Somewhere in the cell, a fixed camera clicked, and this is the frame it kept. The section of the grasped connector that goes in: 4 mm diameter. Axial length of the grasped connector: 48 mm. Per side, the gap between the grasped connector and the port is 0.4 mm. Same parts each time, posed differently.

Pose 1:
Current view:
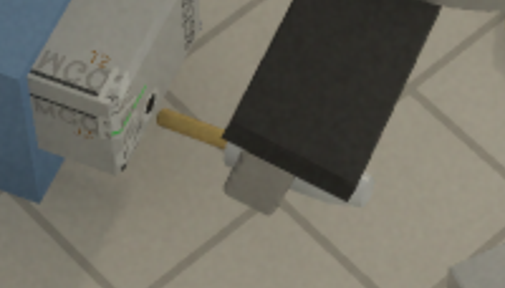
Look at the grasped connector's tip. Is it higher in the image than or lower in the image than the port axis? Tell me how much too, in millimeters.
Lower, 1.6 mm
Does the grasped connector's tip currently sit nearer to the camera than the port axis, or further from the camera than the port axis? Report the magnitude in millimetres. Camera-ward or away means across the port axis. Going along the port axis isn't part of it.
Further, 2.7 mm
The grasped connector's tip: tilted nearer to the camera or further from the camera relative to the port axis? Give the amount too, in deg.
Further, 7 deg
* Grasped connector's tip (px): (159, 116)
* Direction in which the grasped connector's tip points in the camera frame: [-0.91, -0.31, 0.28]
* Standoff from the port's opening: 2.0 mm

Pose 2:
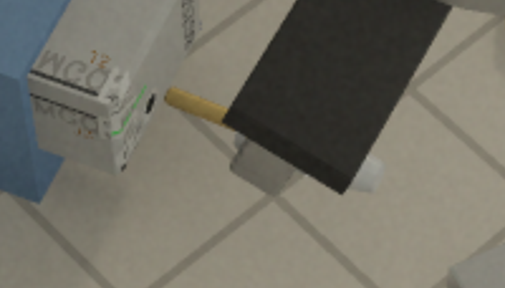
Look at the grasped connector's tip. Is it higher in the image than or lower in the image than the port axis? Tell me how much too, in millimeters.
Higher, 3.1 mm
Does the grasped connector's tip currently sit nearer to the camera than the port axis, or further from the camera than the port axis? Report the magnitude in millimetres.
Further, 0.1 mm
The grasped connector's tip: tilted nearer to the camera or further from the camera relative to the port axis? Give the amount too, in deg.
Further, 2 deg
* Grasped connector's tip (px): (167, 94)
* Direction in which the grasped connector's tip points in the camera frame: [-0.91, -0.35, 0.20]
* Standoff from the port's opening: 2.7 mm

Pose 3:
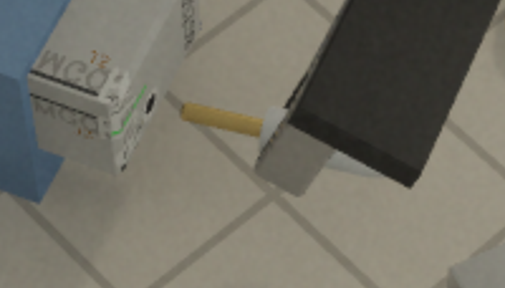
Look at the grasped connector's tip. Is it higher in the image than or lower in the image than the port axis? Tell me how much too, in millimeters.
Higher, 1.0 mm
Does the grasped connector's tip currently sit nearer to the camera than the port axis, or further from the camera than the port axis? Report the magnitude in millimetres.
Further, 2.1 mm
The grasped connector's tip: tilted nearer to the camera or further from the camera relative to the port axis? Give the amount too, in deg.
Nearer, 4 deg
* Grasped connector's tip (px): (182, 110)
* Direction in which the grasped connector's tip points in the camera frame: [-0.97, -0.22, 0.10]
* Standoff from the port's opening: 6.3 mm

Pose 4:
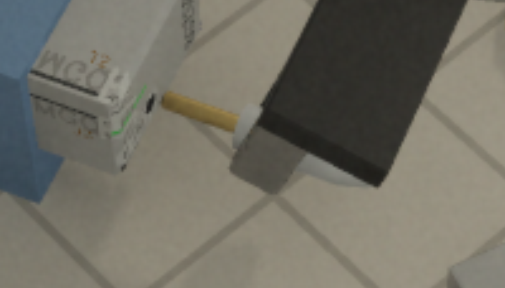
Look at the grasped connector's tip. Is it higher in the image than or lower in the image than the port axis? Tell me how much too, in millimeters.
Higher, 2.0 mm
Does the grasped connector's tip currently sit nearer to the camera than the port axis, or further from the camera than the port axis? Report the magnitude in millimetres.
Further, 7.8 mm
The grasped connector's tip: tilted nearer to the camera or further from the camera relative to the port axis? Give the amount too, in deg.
0 deg
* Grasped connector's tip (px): (163, 98)
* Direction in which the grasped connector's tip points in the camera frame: [-0.93, -0.32, 0.17]
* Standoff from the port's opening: 0.2 mm

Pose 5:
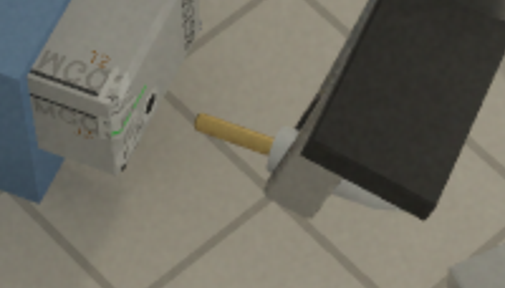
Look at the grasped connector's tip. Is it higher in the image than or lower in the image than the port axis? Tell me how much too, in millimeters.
0.0 mm
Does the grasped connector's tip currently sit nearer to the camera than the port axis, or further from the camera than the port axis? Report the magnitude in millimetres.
0.0 mm
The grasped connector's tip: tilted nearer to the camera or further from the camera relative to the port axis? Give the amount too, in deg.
0 deg
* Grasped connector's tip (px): (196, 120)
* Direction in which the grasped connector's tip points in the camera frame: [-0.93, -0.32, 0.17]
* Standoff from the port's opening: 10.5 mm
